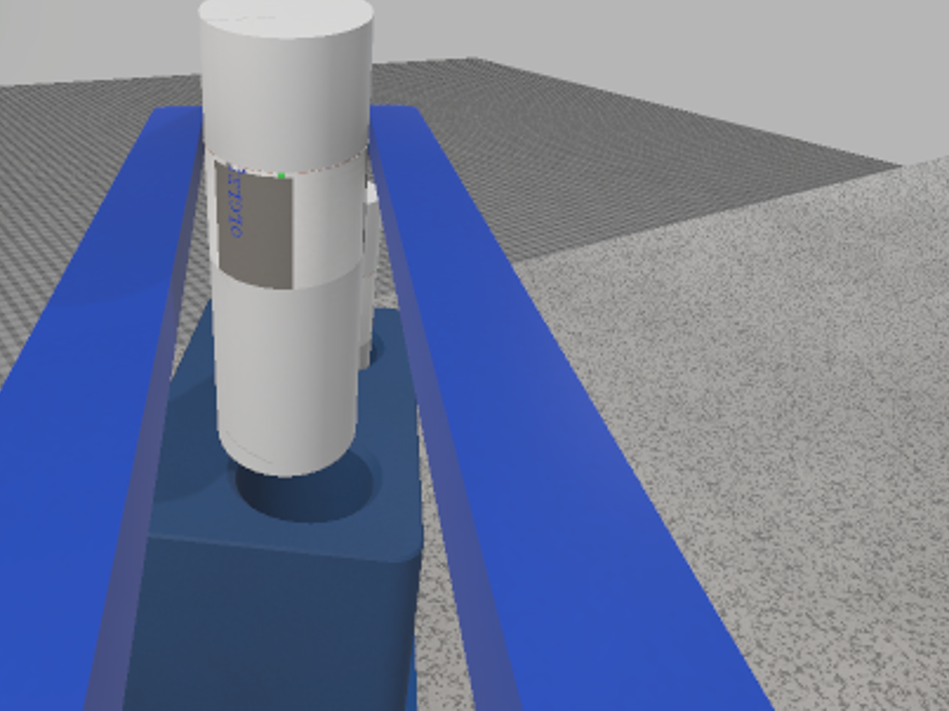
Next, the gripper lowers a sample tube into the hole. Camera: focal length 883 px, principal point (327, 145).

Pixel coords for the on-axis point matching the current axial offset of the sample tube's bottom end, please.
(311, 377)
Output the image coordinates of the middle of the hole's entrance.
(305, 470)
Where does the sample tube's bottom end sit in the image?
(287, 428)
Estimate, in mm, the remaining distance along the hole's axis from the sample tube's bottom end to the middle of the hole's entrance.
17.1 mm
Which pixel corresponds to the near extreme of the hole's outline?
(302, 516)
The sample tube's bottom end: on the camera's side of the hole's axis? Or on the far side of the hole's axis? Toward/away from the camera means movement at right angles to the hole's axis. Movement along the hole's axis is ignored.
Camera's side
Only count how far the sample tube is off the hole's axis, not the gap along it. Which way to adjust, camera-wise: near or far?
Far.
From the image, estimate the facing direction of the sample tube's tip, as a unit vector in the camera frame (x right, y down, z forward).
[-0.02, 0.90, 0.44]
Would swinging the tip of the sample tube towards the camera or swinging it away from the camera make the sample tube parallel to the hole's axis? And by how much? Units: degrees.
Towards, 11°
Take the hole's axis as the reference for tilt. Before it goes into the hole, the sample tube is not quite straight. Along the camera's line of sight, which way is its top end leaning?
Toward the camera
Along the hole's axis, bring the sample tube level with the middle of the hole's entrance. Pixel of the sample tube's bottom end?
(281, 528)
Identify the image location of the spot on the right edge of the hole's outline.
(374, 474)
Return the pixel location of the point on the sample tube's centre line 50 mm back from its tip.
(286, 110)
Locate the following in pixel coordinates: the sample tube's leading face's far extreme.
(290, 386)
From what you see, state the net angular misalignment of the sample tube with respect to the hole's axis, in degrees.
11°
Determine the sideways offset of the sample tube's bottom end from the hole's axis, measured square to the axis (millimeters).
14.7 mm
